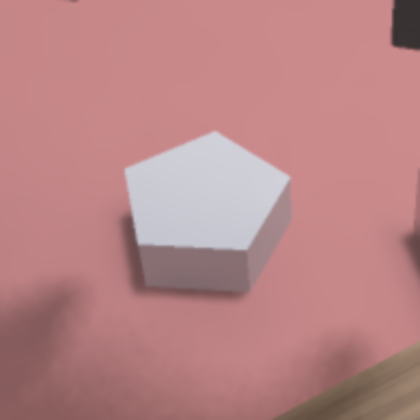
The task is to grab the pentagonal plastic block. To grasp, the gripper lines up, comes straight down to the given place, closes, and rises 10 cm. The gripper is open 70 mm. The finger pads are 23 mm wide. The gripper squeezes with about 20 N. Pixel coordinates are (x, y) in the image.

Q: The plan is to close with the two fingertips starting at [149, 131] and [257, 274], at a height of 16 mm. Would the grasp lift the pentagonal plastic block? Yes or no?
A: Yes
